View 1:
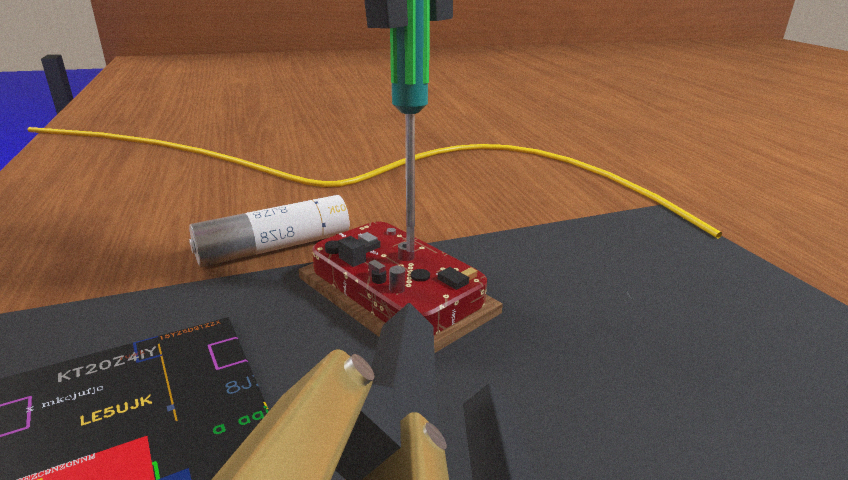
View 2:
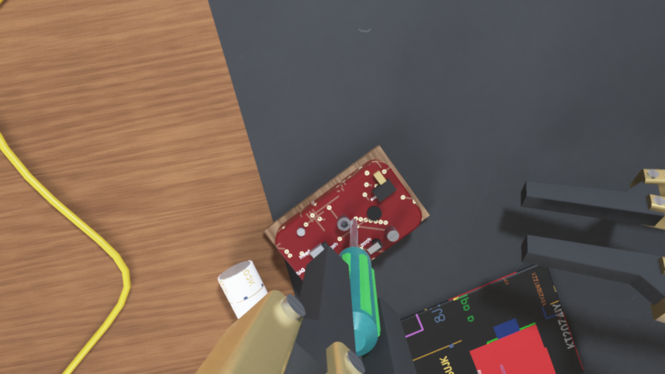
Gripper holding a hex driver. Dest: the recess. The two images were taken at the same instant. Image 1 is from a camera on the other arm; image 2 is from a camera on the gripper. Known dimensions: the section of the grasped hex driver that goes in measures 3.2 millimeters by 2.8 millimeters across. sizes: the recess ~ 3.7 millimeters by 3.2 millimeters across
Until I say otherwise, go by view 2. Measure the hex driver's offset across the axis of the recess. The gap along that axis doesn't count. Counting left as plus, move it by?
5 mm
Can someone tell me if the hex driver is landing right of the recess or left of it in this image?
It's landing right of it.
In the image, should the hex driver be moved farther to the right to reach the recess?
No
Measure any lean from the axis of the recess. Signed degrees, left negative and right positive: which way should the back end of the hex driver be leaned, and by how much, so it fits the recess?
+5°
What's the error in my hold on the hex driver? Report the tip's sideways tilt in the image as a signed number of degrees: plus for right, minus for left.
5°
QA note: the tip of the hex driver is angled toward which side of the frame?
Right
